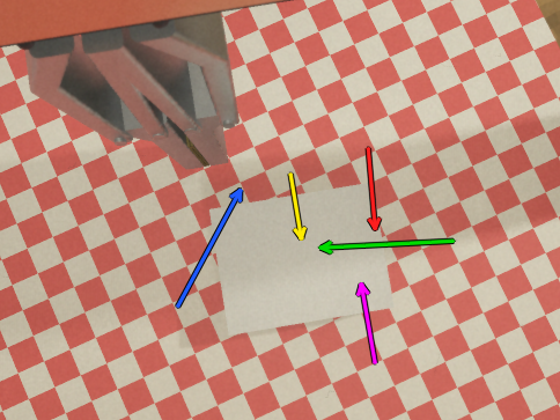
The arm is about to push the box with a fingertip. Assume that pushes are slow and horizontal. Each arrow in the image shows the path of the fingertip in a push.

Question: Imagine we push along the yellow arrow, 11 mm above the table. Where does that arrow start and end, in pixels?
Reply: From (290, 174) to (301, 238)

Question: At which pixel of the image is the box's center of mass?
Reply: (302, 261)

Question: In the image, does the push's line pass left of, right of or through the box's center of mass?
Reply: Through it

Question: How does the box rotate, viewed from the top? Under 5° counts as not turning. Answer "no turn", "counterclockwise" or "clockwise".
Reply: no turn
